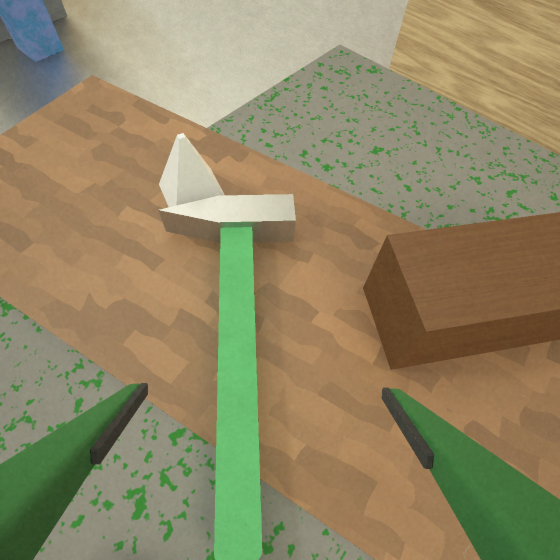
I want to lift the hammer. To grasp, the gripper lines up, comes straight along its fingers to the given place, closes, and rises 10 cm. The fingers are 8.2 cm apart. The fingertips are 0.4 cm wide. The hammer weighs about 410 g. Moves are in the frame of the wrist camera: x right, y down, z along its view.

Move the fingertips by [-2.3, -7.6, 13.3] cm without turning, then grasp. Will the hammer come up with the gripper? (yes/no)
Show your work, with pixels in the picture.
Open fingertips: [180, 224] and [298, 228]
Their height above the table: 2.4 cm
Way in: clear.
Between the pads: nothing. They close 0.2 cm short of it.
Answer: no

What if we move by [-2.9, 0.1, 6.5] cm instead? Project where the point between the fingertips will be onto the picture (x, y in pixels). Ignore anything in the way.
[214, 357]

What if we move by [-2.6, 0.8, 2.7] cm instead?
[206, 392]

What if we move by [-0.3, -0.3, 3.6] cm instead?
[262, 360]

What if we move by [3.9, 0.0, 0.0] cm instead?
[377, 390]

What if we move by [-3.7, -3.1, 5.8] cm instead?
[195, 296]

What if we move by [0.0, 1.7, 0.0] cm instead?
[265, 438]
